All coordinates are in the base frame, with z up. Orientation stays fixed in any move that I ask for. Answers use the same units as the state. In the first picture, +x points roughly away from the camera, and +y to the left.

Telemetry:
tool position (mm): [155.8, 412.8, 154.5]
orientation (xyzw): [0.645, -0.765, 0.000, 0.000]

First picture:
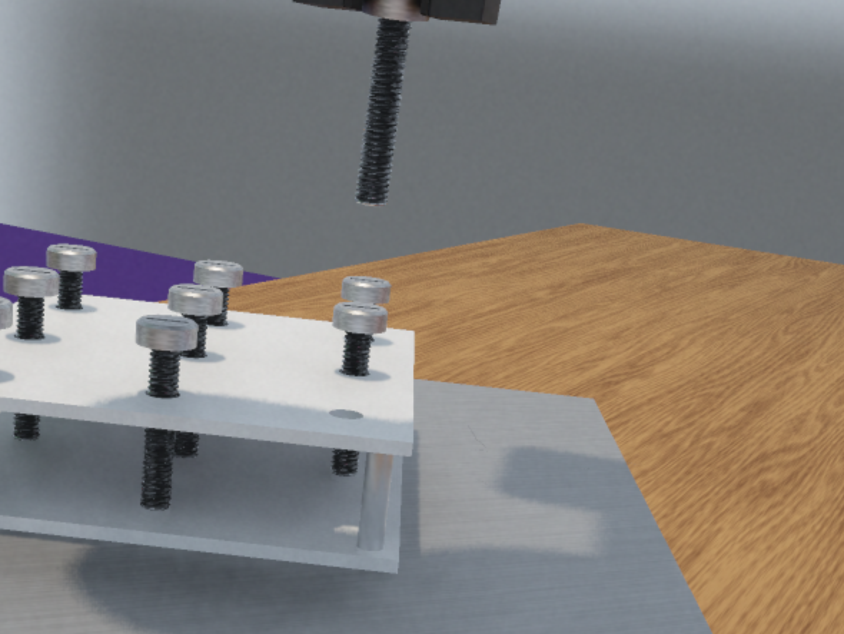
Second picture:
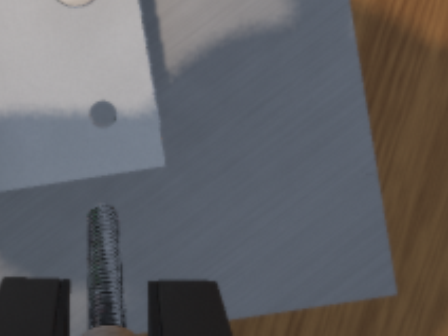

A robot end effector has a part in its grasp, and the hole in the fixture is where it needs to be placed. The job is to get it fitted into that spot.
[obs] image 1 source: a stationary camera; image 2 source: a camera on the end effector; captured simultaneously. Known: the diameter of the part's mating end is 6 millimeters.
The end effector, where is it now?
[155.8, 412.8, 154.5]
